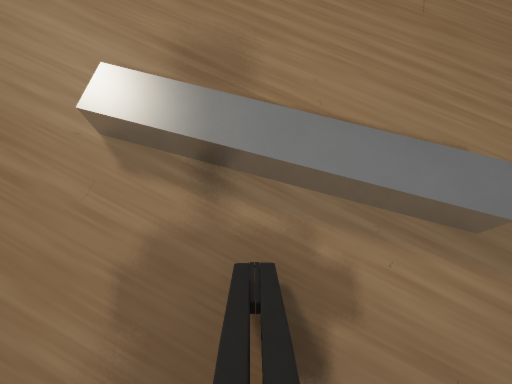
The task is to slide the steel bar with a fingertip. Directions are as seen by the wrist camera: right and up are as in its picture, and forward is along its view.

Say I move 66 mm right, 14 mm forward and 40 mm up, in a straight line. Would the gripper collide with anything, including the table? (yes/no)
yes

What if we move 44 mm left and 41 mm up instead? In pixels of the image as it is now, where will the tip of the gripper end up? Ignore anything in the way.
(154, 175)

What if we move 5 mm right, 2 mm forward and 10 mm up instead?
(265, 244)
